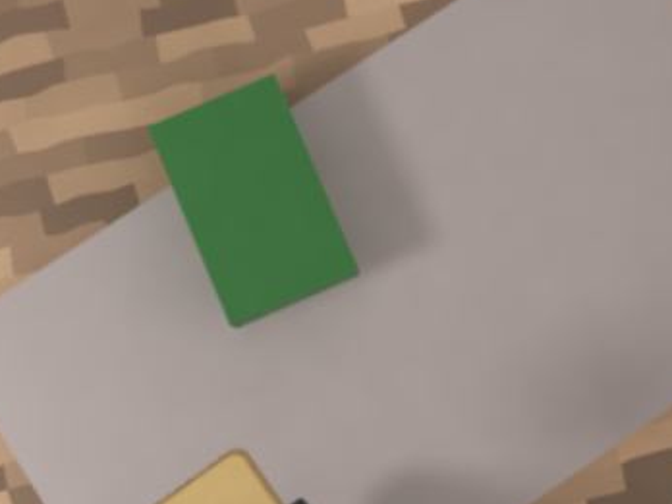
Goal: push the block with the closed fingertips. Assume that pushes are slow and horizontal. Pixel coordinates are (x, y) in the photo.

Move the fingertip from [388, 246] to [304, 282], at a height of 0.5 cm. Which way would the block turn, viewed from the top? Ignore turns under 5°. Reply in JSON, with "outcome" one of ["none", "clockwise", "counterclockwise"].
{"outcome": "clockwise"}
